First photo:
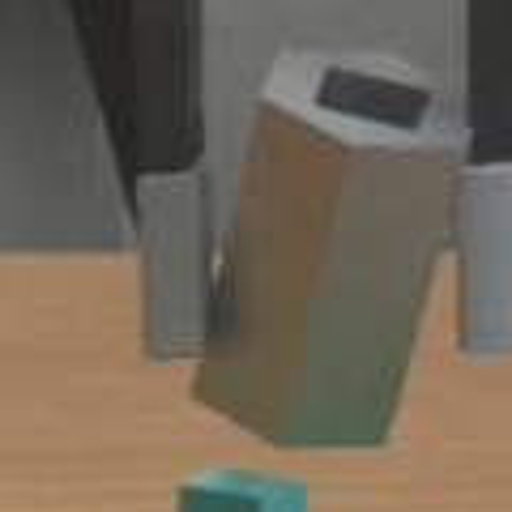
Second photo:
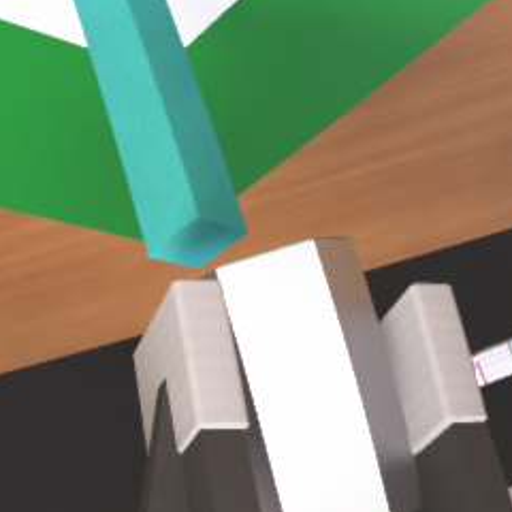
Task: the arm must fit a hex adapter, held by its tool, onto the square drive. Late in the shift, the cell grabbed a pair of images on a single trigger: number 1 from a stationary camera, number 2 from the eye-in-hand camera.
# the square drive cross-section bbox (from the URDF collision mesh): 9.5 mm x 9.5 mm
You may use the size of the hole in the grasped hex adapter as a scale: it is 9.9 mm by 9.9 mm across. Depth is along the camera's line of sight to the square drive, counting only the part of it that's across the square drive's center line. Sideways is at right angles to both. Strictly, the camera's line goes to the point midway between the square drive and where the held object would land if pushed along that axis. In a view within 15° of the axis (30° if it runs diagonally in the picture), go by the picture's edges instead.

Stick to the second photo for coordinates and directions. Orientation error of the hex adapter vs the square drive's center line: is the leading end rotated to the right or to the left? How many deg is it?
Left, 0.6°

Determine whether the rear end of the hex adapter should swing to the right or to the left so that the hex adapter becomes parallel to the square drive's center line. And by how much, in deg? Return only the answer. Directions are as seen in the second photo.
Left, 0.6°

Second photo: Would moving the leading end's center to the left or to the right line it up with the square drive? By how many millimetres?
Left, 6.8 mm

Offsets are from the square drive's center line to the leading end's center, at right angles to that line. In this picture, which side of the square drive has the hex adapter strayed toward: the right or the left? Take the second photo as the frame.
It has strayed toward the right.

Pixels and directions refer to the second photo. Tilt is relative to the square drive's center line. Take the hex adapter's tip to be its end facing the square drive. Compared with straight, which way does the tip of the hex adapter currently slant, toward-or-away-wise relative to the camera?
Toward the camera

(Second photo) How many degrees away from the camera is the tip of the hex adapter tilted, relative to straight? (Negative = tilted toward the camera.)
-18.7°

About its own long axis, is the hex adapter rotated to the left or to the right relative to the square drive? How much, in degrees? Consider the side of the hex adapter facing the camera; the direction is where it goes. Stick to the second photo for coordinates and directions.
Left, 21.9°

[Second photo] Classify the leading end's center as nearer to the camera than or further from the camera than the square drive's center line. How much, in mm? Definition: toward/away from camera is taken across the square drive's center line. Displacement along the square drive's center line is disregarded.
Nearer, 4.4 mm

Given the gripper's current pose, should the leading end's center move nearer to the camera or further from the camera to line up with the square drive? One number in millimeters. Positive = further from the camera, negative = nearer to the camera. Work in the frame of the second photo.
4.4
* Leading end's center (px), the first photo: (295, 398)
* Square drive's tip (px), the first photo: (244, 482)
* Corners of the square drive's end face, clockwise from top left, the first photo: (176, 482), (226, 466), (312, 482), (263, 499)
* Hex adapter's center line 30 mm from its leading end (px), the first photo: (367, 116)
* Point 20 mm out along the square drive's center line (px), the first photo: (260, 274)
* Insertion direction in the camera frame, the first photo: [-0.04, 0.95, 0.32]
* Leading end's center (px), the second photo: (262, 263)
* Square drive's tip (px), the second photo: (198, 244)
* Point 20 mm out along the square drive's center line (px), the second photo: (239, 394)
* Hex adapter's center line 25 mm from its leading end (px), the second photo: (321, 474)
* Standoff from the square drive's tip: 7.1 mm
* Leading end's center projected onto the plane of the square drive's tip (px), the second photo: (245, 211)
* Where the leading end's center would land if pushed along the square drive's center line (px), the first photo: (289, 469)
